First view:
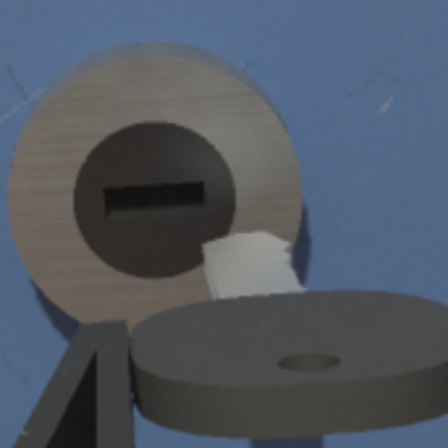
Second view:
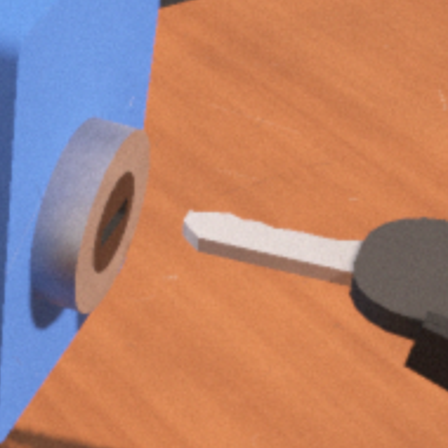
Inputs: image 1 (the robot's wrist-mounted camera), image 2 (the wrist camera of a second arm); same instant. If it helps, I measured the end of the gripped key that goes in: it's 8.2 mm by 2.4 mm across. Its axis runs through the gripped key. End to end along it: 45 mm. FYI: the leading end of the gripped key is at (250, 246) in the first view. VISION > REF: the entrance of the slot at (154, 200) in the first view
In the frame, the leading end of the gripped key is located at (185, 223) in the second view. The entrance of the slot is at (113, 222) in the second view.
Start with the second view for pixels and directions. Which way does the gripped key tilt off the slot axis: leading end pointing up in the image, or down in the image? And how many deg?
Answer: down, 4°
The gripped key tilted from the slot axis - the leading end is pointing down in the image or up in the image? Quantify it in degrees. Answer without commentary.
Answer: down, 4°
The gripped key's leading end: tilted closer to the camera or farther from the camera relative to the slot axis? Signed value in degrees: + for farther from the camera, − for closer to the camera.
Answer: 1
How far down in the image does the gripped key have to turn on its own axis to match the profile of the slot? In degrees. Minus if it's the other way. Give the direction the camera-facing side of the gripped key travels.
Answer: 0
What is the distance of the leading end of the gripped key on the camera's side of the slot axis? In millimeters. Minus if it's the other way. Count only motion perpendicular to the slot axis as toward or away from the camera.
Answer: -7.6
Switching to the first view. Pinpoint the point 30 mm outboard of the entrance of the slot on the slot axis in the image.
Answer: (163, 308)
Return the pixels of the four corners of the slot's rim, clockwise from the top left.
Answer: (102, 188), (204, 180), (206, 213), (104, 220)
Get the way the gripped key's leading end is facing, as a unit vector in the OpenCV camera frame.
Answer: [0.01, -0.20, 0.98]
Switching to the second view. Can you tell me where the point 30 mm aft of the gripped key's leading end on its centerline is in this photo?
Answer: (416, 274)
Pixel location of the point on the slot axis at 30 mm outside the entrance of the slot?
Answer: (339, 290)
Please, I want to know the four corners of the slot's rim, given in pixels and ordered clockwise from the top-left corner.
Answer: (127, 196), (125, 214), (100, 249), (102, 231)
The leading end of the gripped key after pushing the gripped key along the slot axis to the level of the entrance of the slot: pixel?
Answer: (133, 207)
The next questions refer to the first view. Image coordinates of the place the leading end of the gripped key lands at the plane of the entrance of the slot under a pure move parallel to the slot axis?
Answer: (244, 221)
